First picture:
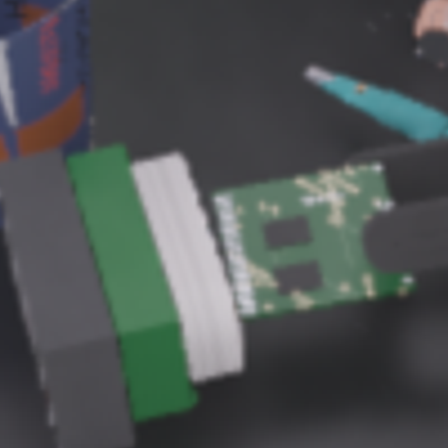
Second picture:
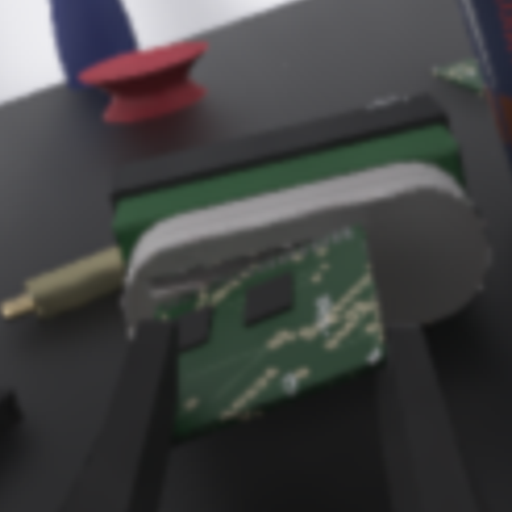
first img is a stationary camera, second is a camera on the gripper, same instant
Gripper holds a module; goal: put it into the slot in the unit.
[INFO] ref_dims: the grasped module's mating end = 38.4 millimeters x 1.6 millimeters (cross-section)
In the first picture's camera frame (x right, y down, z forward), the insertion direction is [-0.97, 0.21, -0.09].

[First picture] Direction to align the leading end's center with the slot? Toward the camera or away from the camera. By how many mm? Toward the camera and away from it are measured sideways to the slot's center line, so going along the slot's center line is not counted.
0.0 mm
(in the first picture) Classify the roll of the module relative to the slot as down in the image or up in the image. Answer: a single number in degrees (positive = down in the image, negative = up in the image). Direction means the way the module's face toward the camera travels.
11.4
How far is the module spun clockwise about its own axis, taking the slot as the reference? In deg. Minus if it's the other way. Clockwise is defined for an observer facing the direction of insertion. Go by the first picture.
-11.4
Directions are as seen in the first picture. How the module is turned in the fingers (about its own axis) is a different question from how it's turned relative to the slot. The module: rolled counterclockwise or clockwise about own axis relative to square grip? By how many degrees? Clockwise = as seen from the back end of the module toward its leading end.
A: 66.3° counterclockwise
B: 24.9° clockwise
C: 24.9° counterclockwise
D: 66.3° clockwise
C
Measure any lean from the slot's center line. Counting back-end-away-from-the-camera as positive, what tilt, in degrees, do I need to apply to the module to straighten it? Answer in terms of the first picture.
3.1 degrees
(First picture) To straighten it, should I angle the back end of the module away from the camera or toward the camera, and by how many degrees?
Away from the camera, 3.1 degrees
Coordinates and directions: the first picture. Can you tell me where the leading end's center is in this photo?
(226, 255)
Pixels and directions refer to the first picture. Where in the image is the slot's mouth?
(215, 258)
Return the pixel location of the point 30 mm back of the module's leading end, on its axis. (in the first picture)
(346, 234)
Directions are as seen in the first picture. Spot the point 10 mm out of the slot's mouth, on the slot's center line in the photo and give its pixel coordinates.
(254, 249)
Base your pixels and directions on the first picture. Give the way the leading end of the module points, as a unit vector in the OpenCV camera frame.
[-0.99, 0.17, -0.02]
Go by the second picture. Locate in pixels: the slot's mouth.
(258, 262)
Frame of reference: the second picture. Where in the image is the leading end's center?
(258, 268)
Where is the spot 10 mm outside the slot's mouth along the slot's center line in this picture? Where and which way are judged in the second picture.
(260, 286)
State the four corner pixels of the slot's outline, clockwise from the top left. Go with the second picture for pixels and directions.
(148, 281), (365, 230), (367, 242), (151, 293)
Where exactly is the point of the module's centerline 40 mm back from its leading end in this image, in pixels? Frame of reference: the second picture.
(249, 402)
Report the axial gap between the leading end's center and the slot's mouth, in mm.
2.8 mm
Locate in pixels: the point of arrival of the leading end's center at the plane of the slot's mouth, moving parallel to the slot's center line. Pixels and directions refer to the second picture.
(258, 261)
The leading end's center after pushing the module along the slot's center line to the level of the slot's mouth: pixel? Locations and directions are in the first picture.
(215, 258)
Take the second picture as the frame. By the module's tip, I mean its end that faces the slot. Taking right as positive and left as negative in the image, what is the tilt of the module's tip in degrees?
4.4°
